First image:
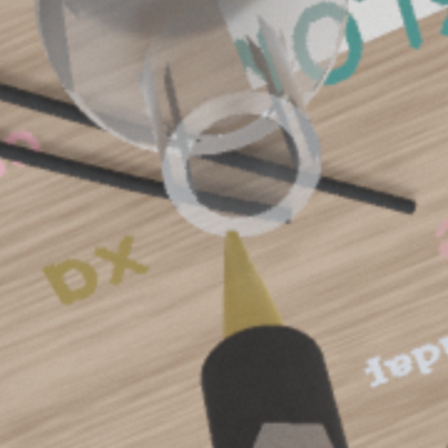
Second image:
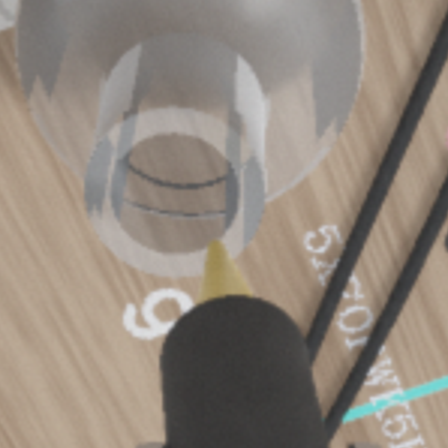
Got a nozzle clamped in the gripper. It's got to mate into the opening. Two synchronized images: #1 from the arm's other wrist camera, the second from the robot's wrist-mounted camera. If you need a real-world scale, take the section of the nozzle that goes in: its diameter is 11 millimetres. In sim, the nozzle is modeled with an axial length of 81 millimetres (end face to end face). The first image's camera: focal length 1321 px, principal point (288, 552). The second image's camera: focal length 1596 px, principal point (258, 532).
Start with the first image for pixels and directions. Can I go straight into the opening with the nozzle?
No. Swing the nozzle's tail end 5 degrees toward the viewer, pivoting on its tip. Move the nozzle 4.4 mm to the right and 4.7 mm toward the viewer. Then push it straight in.
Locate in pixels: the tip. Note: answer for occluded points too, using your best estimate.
(231, 235)
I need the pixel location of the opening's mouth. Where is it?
(243, 167)
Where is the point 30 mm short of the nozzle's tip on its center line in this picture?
(263, 373)
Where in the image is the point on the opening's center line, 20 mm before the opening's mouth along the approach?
(264, 239)
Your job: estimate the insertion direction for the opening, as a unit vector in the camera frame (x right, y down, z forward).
[-0.18, -0.71, 0.68]
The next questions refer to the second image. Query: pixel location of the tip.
(216, 247)
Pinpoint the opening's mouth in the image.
(174, 195)
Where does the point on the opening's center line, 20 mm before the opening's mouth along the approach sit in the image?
(167, 261)
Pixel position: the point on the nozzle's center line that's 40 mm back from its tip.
(240, 407)
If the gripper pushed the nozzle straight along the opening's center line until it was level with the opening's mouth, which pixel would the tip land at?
(217, 216)
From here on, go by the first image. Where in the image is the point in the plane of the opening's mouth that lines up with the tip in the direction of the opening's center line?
(222, 202)
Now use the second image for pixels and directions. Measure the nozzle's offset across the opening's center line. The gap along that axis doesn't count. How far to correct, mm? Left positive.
6.0 mm
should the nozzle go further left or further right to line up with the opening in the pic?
further left
